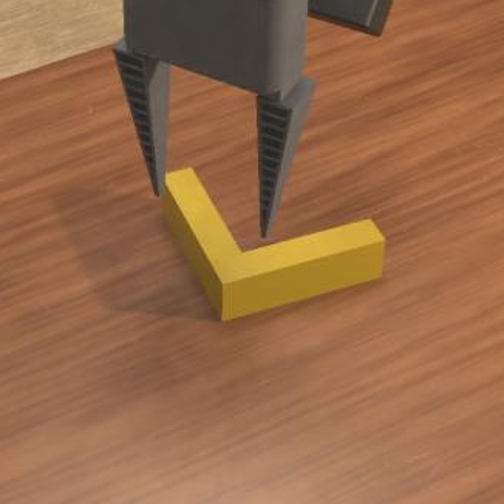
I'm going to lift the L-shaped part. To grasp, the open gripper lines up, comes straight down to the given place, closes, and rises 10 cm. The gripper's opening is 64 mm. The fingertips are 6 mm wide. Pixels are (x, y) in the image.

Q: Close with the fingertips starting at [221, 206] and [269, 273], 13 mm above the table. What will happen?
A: A finger hits the L-shaped part on the way in.
